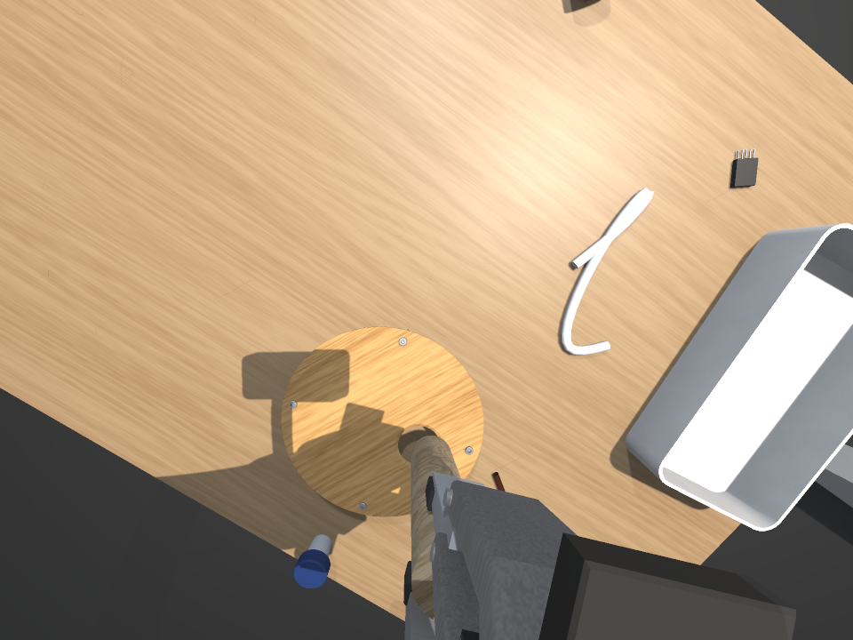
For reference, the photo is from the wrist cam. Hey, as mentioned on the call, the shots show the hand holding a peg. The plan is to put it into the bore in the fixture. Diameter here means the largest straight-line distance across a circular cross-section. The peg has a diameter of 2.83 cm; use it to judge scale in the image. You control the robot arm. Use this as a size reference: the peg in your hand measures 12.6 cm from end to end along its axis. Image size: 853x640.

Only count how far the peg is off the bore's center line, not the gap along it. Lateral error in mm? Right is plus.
9 mm
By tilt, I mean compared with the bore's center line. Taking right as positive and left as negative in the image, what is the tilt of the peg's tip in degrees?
-3°
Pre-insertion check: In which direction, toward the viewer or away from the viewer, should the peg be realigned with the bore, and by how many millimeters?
Toward the viewer, 5 mm
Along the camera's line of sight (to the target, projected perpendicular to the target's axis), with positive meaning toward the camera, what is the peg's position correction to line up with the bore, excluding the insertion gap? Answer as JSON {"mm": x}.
{"mm": 5}
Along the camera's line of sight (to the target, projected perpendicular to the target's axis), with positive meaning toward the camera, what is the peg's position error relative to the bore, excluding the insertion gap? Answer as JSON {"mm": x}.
{"mm": -5}
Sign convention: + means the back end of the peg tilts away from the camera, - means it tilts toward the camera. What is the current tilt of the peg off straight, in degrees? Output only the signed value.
-12
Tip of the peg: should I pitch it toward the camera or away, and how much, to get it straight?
Toward, 12°
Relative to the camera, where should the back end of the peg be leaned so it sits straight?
Away from the camera
